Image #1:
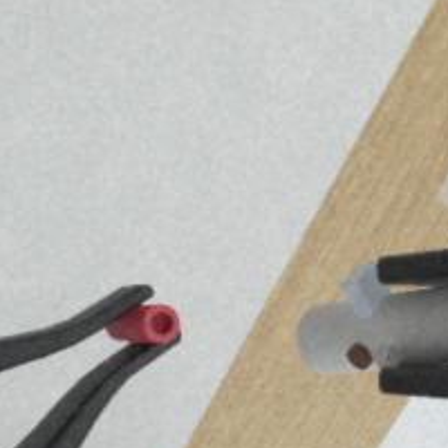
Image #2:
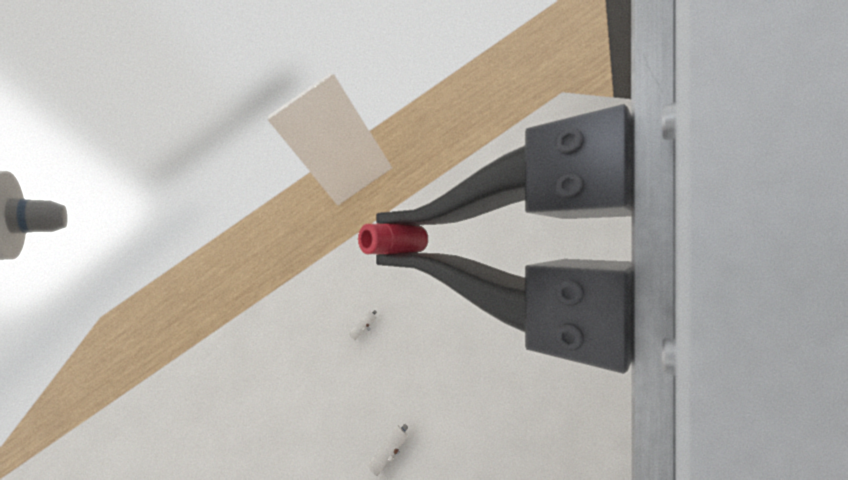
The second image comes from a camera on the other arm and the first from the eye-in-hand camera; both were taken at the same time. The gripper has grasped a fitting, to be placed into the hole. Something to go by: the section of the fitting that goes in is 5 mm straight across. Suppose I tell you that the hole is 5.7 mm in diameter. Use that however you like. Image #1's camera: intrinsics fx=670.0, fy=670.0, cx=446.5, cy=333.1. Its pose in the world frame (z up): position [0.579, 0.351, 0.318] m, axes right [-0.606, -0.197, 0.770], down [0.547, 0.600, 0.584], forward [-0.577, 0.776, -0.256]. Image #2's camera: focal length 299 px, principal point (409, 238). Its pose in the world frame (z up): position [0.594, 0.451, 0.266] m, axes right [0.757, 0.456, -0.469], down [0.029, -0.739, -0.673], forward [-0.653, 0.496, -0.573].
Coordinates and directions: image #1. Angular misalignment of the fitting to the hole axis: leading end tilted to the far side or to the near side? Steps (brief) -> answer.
If it were straight, the fitting would be seen about 35° from end-on
It's seen about 40° from end-on
Its rear end leans 40 - 35 = 5° to the far side, so its leading end points to the near side
Final answer: near side
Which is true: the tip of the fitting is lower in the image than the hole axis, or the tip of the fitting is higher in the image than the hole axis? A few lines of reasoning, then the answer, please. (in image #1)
Leading end at (306, 341), hole at (162, 323)
Gap along the axis ≈ 59.4 mm
Pushed straight in, it lands at (163, 339)
Its miss has a component of 16.6 px toward the bottom of the picture
Scale that way ≈ 4.09 px/mm
Offset = 16.6 / 4.09 = 4.1 mm
Final answer: lower
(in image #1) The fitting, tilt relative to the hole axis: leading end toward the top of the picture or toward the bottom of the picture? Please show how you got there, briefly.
Leading end at (306, 341)
30 mm back along its center line: (431, 326)
If it were straight, that would be at (420, 342)
The difference has a component of 16.6 px toward the top of the picture
At about 6.45 px/mm, that's 16.6 / 6.45 = 2.6 mm
Its rear end leans asin(2.6 / 30) = 5° that way, so its leading end points toward the bottom of the picture
Final answer: down
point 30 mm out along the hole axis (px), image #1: (224, 321)
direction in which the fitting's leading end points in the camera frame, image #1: [-0.78, 0.09, 0.62]
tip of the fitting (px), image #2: (65, 216)
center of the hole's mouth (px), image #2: (366, 238)
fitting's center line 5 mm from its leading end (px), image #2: (12, 215)
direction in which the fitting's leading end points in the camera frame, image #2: [0.77, -0.02, 0.64]
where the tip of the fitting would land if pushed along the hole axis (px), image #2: (370, 227)
